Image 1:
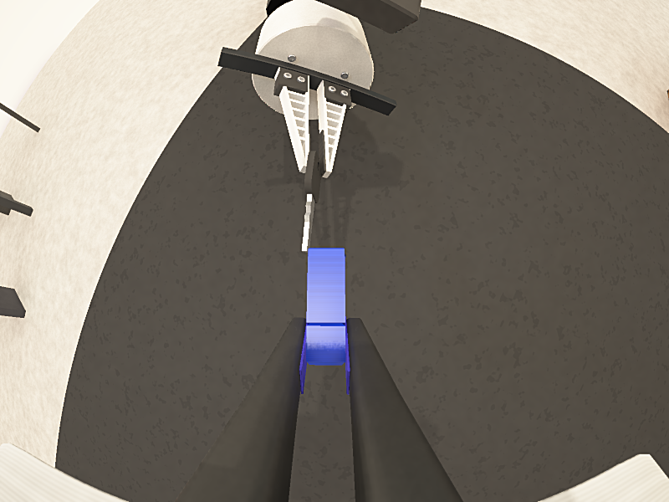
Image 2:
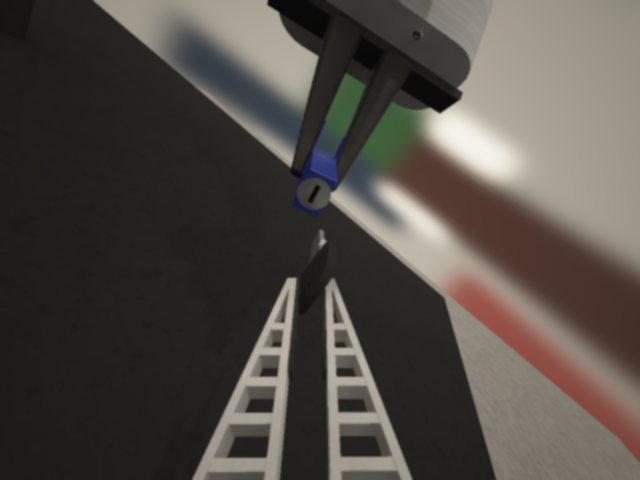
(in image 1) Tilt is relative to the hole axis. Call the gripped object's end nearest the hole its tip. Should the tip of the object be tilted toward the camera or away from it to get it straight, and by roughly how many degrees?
Toward the camera, 5.7°
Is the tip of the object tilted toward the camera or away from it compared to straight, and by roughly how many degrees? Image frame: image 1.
Away from the camera, 5.7°
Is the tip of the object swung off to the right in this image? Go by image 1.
No.
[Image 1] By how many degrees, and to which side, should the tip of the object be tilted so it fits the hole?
4.5° to the right
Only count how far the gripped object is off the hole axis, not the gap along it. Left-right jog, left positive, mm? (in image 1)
-9 mm
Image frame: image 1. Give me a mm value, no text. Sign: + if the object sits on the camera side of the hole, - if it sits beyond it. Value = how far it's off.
-13
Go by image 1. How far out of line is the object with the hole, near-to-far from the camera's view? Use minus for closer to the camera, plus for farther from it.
+13 mm
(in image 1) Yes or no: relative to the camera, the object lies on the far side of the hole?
Yes
